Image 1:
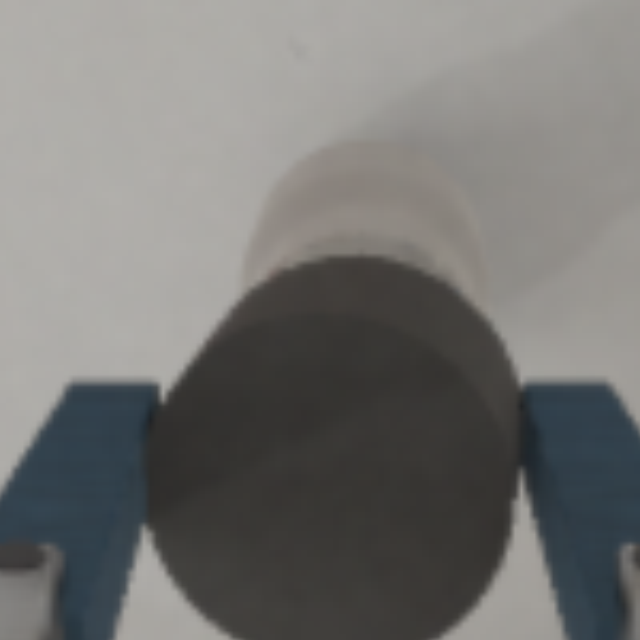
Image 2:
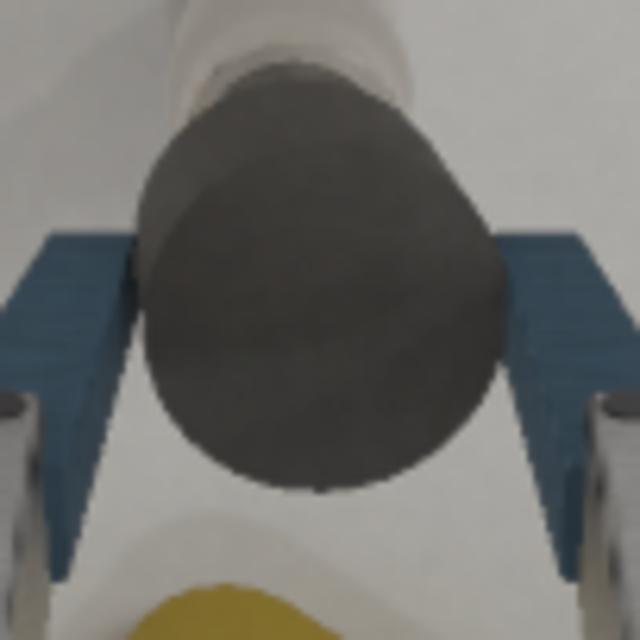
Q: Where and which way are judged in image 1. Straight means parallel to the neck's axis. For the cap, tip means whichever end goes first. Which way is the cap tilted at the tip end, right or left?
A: Right

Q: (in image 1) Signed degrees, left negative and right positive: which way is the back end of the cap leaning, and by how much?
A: -6°
